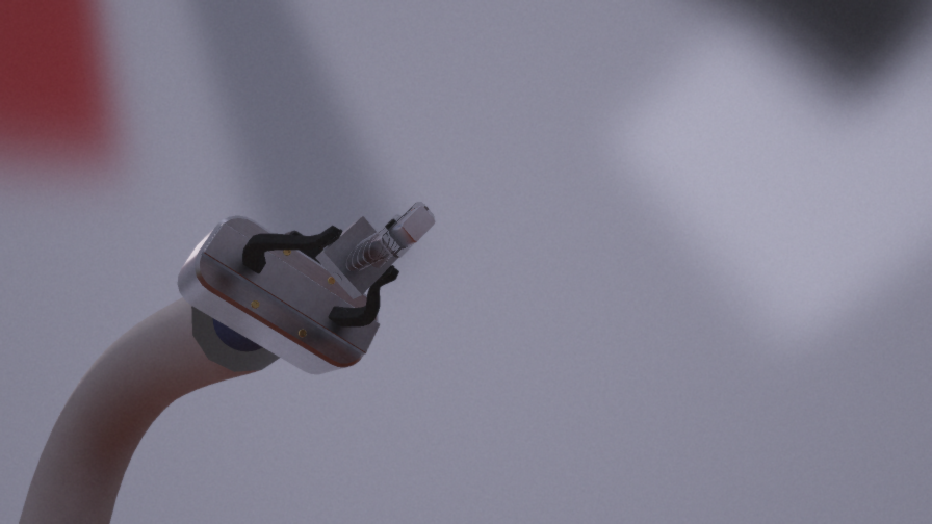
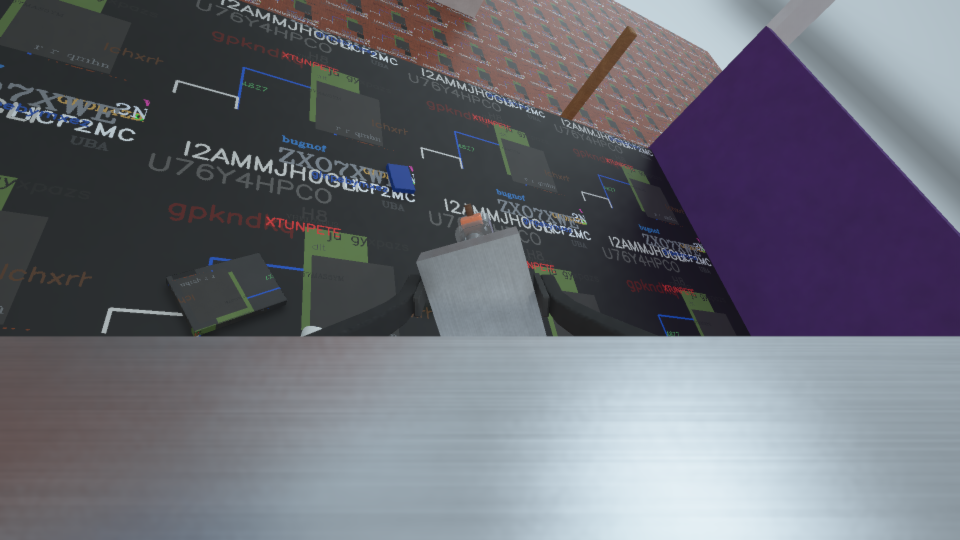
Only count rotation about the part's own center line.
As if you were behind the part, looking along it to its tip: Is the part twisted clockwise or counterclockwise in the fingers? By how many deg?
counterclockwise, 16 deg
